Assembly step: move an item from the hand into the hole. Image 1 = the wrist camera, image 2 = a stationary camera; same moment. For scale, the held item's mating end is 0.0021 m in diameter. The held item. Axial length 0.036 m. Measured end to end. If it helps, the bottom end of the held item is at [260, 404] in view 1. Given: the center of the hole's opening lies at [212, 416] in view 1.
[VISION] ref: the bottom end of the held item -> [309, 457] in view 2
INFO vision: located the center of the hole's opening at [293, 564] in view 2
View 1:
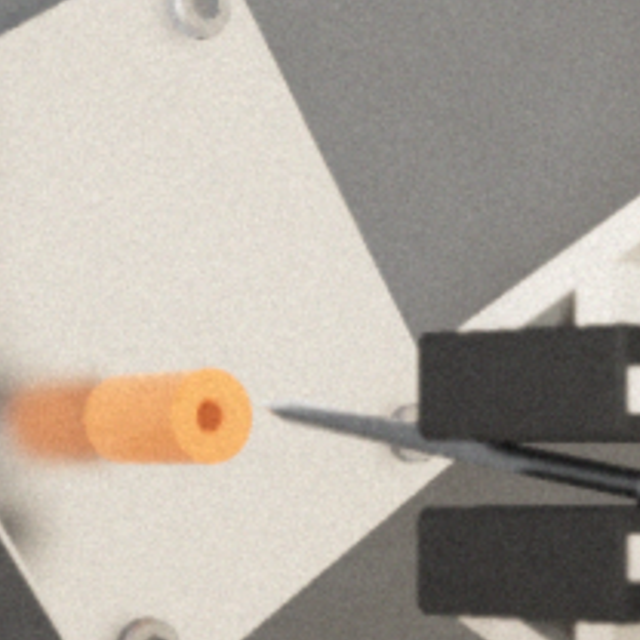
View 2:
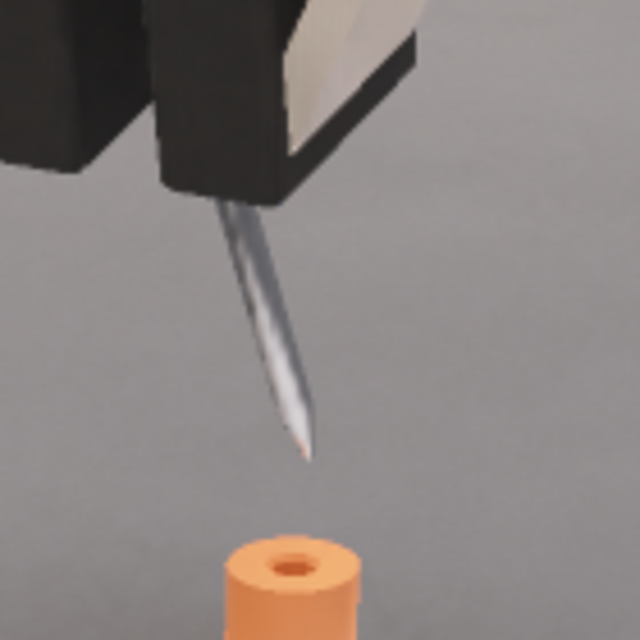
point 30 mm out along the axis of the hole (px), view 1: [452, 406]
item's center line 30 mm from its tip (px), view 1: [587, 473]
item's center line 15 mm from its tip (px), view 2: [242, 228]
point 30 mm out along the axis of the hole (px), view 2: [315, 49]
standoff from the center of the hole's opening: 6.8 mm
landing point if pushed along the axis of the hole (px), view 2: [304, 566]
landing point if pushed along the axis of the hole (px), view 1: [212, 406]

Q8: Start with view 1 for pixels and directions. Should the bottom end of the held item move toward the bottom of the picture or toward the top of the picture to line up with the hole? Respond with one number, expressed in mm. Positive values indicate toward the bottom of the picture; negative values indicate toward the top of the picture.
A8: +0.8

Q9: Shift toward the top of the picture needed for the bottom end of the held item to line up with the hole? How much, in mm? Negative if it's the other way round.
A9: -0.8

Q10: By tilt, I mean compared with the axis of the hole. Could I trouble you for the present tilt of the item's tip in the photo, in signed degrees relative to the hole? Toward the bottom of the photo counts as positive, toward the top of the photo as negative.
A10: -11°

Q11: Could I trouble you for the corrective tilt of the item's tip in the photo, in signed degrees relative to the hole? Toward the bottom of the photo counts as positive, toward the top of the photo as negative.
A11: +11°

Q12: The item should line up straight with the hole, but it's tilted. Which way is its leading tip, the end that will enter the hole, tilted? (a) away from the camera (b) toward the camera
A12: b
